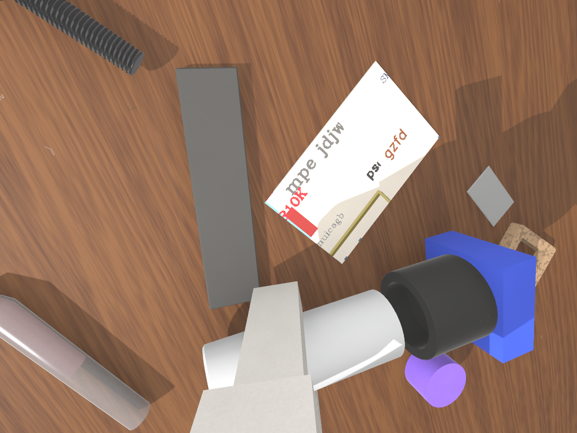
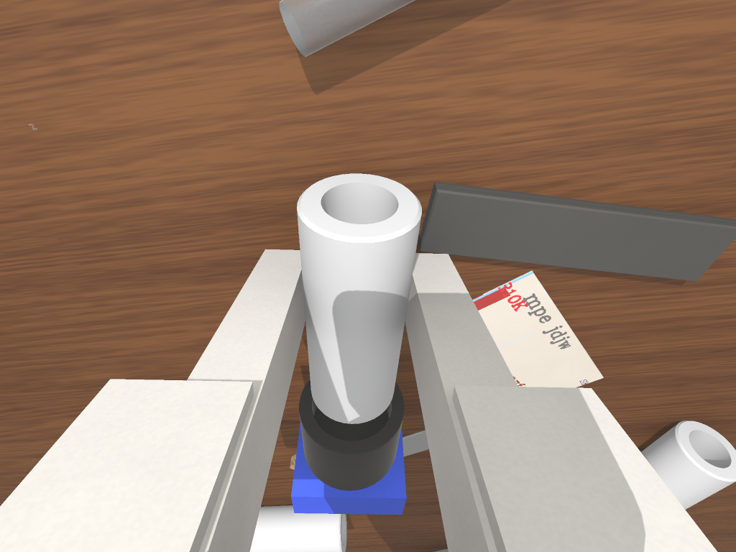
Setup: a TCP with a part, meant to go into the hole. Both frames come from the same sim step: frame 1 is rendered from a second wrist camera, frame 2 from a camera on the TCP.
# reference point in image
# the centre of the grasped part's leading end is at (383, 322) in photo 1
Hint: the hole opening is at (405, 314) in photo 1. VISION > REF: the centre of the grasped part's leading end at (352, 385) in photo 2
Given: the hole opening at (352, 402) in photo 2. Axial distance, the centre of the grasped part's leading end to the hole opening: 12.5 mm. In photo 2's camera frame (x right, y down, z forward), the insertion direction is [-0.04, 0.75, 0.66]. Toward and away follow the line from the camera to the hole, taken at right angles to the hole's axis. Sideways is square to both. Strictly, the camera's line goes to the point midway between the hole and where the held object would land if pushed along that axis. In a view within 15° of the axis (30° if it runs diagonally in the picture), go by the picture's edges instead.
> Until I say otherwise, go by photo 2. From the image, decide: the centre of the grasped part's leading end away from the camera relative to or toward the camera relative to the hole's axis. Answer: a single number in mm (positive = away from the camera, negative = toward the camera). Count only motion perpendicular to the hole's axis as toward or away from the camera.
0

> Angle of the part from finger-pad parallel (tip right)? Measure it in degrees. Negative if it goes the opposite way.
-0.6
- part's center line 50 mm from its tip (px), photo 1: (286, 357)
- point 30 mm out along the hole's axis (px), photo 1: (351, 334)
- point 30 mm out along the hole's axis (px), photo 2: (353, 358)
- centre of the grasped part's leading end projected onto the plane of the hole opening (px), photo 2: (352, 402)
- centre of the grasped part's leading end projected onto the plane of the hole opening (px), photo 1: (405, 314)

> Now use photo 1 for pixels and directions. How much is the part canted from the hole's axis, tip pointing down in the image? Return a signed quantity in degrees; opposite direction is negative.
0.0
